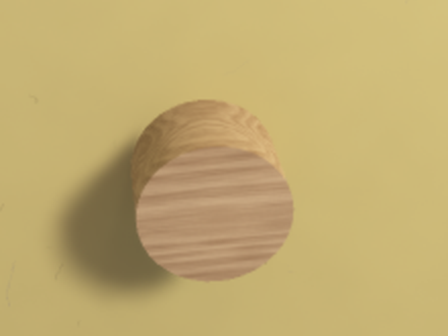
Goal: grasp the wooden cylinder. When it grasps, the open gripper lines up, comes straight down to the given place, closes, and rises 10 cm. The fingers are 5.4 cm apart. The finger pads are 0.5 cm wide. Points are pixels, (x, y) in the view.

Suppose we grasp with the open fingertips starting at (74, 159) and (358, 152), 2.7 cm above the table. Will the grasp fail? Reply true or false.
true
